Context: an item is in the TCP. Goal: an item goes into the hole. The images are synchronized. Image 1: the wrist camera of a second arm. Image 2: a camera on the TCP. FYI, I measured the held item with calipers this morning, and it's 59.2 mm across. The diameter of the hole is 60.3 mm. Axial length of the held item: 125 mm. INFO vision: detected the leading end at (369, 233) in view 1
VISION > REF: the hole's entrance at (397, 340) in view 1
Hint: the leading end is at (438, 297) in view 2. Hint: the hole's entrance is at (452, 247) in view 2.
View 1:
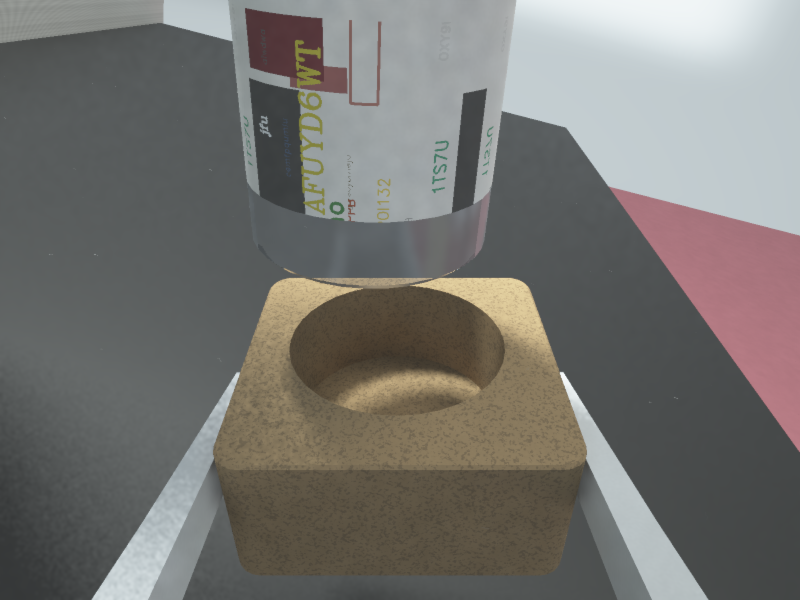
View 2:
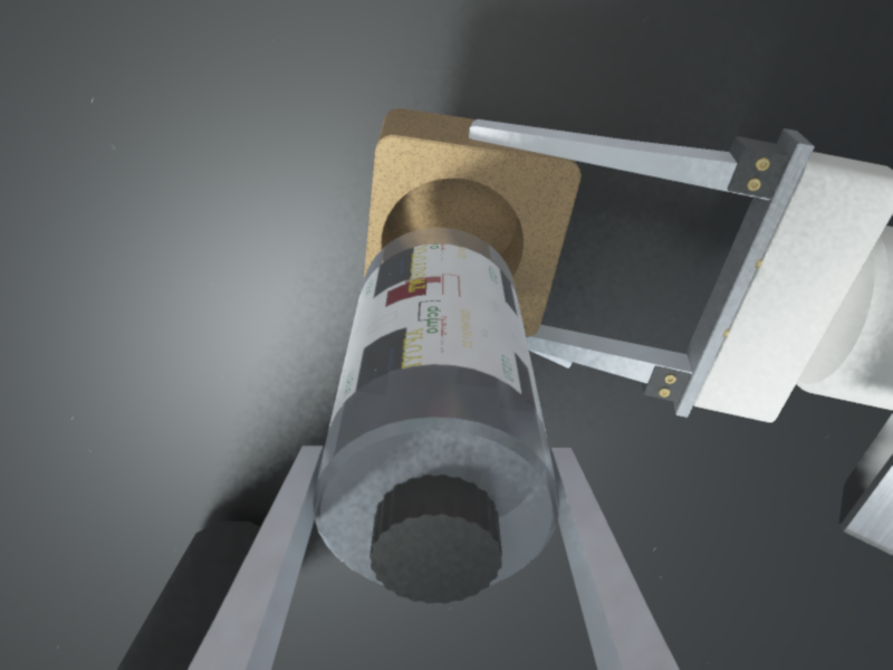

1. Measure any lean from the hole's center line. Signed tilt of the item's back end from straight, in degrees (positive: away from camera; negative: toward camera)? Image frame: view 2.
-2°
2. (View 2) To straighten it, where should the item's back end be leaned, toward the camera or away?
It should be leaned away from the camera.
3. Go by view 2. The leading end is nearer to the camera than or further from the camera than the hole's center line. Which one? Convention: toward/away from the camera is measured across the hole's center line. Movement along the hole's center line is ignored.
further
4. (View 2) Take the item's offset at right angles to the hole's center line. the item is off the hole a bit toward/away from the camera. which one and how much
away, 6 mm
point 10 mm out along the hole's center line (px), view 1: (397, 310)
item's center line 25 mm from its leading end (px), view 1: (371, 138)
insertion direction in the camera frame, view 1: [0.00, 0.84, 0.54]
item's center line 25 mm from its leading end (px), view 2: (438, 330)
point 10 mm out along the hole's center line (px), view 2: (452, 257)
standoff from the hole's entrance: 31 mm
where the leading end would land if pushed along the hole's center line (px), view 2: (438, 260)
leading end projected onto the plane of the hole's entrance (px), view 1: (372, 330)
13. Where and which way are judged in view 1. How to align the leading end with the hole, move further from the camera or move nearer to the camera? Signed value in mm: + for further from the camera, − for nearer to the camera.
-5
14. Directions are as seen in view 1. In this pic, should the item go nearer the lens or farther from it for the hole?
Nearer
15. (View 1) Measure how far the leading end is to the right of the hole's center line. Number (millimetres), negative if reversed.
-7
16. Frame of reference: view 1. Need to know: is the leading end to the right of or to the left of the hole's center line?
left
